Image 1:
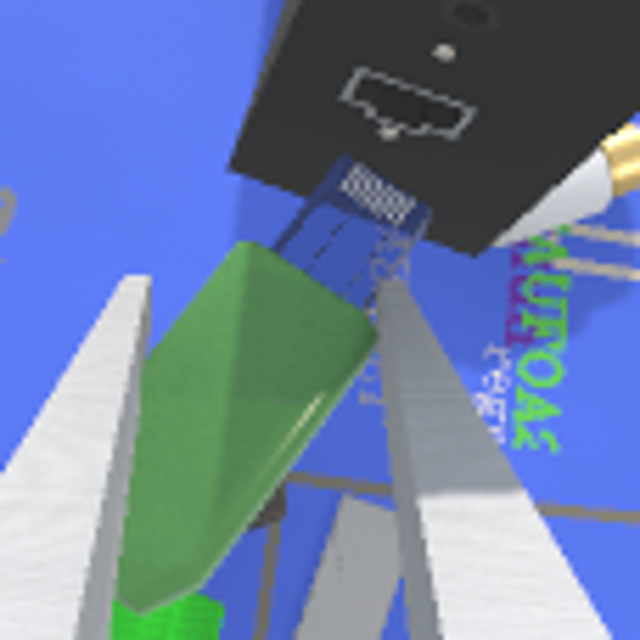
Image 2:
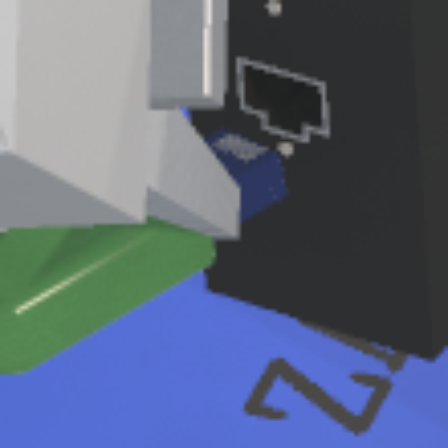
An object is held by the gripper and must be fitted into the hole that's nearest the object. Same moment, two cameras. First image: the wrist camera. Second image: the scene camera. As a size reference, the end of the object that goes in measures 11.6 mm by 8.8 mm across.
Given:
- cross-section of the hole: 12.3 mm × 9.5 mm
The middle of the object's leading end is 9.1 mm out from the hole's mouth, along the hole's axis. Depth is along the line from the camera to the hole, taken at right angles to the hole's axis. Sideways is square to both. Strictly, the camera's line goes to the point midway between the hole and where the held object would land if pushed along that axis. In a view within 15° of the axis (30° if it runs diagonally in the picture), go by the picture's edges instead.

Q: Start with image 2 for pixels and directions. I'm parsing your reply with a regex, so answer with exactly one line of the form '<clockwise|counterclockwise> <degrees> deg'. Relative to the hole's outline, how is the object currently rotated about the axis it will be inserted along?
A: counterclockwise 9 deg
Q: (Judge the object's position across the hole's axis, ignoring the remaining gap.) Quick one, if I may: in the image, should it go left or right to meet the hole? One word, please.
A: left
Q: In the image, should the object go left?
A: Yes
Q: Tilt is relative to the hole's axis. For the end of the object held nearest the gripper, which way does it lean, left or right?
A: left
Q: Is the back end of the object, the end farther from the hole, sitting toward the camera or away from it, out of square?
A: Away from it
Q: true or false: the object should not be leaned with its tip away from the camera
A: false
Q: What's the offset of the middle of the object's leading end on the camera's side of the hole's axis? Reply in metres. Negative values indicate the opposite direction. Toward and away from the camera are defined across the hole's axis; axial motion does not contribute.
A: -0.0028
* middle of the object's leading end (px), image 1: [385, 192]
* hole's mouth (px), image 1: [407, 103]
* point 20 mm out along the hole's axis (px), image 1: [359, 268]
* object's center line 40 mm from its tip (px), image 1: [168, 479]
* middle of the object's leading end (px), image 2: [256, 160]
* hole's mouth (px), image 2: [282, 96]
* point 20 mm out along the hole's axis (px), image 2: [205, 177]
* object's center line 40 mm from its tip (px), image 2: [23, 295]
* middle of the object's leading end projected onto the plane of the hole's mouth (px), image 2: [291, 124]
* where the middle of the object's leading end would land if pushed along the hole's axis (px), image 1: [406, 120]
